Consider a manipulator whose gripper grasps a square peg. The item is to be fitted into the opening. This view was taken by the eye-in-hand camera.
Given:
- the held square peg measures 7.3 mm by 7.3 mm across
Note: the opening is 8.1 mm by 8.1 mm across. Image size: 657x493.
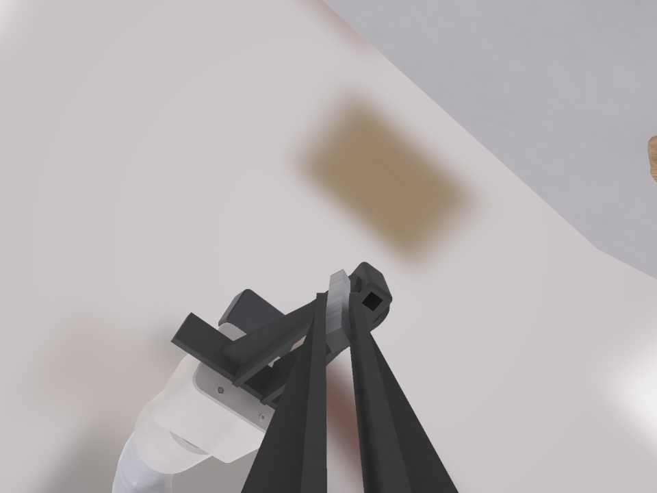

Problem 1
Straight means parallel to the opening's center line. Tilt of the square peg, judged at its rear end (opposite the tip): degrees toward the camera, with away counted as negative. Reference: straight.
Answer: 5°
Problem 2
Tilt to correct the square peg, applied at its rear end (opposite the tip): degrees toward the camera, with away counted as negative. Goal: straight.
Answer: -5°
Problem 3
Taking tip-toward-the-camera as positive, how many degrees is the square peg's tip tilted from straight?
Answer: -5 degrees
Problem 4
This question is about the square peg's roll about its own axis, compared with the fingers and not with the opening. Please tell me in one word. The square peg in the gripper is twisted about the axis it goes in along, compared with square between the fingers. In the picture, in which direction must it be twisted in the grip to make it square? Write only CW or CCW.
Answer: CW
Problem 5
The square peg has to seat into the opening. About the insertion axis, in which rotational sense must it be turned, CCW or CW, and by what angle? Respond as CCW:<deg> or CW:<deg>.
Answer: CCW:23
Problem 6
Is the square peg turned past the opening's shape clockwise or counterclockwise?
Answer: clockwise
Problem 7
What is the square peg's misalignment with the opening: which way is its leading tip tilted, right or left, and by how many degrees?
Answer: Right, 4 degrees
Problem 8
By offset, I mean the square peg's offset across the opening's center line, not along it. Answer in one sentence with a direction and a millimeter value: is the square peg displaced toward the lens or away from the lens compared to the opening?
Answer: It is displaced 18 mm toward the lens.
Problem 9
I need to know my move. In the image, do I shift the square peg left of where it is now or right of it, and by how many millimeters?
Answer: Right of it, 13 mm
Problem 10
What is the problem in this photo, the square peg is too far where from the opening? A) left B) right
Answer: A
